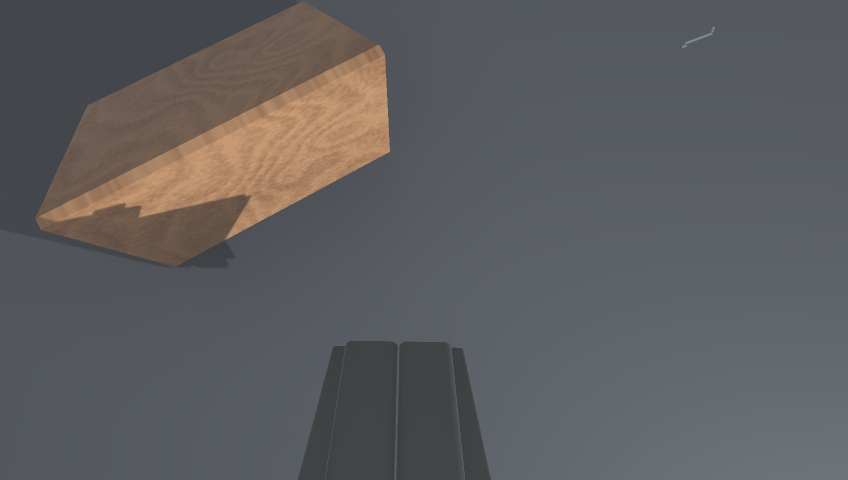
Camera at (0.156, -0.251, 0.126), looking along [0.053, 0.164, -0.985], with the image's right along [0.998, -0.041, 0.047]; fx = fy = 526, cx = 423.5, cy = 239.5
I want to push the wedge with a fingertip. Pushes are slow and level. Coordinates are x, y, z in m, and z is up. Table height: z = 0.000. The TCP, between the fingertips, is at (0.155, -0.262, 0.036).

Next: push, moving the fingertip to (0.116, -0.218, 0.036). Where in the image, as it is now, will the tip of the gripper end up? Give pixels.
(168, 145)

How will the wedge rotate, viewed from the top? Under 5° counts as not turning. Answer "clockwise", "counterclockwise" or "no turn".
clockwise
